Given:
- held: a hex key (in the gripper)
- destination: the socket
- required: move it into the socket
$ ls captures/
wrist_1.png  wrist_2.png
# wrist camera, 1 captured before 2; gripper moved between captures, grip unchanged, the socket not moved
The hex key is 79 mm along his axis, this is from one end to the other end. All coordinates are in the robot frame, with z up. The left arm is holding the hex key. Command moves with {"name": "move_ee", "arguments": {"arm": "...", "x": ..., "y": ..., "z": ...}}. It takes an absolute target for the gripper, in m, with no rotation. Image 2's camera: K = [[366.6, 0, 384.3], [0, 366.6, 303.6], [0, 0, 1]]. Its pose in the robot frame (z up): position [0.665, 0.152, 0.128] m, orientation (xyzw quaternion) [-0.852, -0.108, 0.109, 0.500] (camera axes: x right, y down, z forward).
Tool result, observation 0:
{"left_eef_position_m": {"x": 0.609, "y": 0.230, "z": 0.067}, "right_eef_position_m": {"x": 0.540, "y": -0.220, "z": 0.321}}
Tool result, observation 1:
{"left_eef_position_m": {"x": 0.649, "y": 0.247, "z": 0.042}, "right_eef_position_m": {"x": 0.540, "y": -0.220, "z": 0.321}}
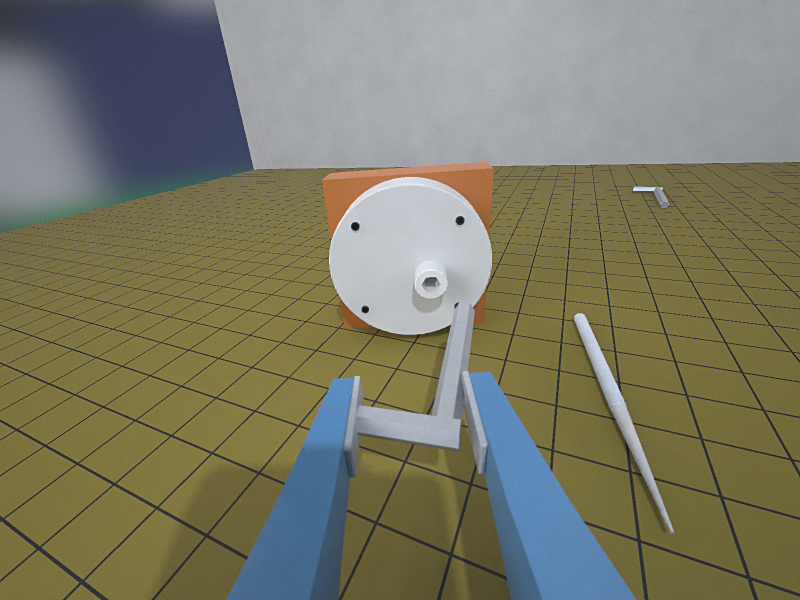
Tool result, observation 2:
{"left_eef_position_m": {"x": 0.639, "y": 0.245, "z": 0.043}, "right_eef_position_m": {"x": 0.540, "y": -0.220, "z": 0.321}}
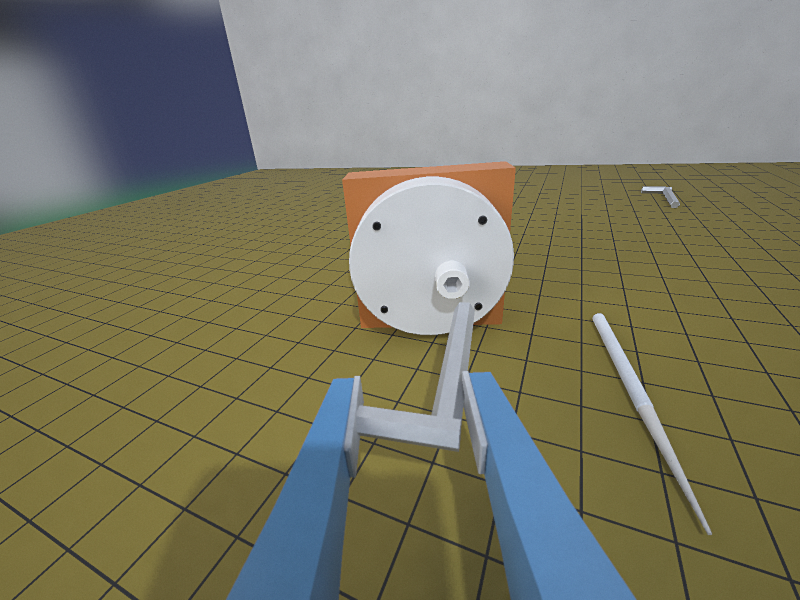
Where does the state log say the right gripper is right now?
{"x": 0.540, "y": -0.220, "z": 0.321}
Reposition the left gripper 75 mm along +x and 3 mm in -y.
{"name": "move_ee", "arguments": {"arm": "left", "x": 0.714, "y": 0.242, "z": 0.043}}
